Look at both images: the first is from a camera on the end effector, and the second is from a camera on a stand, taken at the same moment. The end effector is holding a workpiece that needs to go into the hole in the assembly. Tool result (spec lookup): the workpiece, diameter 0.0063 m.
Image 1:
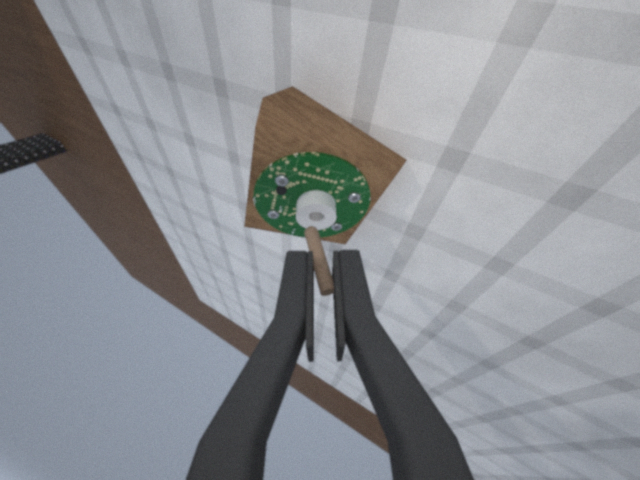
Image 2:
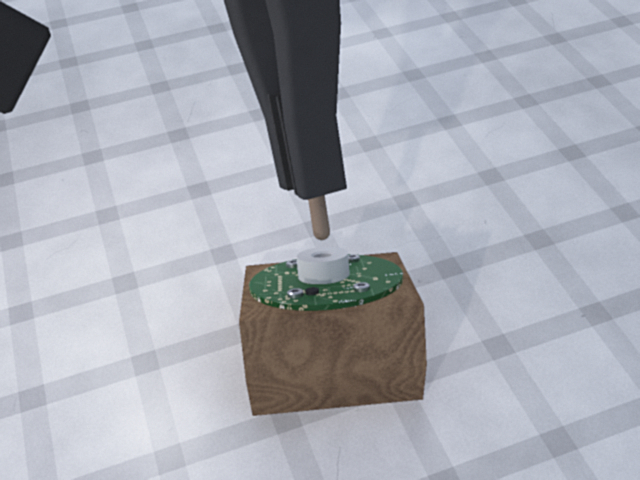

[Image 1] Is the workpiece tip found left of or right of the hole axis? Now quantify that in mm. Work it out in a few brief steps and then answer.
Tip at (309, 227), hole at (316, 217)
Gap along the axis ≈ 6.1 mm
Pushed straight in, it lands at (310, 217)
Its miss has a component of 6.1 px left
Scale that way ≈ 2.12 px/mm
Offset = 6.1 / 2.12 = 2.9 mm
Answer: Left, 2.9 mm

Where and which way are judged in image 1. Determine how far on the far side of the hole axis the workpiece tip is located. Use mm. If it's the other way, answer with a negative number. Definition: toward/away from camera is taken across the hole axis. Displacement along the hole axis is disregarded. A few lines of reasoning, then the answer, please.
Image 1: tip at (309, 227), hole at (316, 217)
Image 2: tip at (322, 240), hole at (322, 254)
Let g be the gap along the axis, d the offset away from image 1's camera, and s the offset to the right in image 1
s ≈ -2.9 mm
In image 1 it looks 4.5 mm out along the axis: 0.76 g + 0.65 d + 0.01 s = 4.5
In image 2 it looks 0.7 mm across the axis (right is positive): 0.95 d - 0.31 s = 0.7
Solving: g = 6.1 mm, d = -0.2 mm
Answer: -0.2
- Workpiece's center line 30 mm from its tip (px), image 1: (326, 287)
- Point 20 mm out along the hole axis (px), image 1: (316, 253)
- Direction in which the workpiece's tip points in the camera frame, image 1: [-0.24, -0.80, 0.55]
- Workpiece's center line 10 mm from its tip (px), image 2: (318, 212)
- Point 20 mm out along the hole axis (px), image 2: (317, 201)
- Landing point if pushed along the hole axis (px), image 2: (324, 256)

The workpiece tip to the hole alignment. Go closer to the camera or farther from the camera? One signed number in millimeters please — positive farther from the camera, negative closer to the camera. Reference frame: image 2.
2.8

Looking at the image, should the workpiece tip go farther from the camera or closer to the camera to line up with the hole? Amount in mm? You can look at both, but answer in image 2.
Farther, 2.8 mm

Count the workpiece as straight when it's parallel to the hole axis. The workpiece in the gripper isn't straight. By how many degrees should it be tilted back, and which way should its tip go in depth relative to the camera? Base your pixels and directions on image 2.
13°, tip away from the camera

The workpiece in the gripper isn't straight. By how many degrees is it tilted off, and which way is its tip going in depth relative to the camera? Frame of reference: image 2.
13°, tip toward the camera
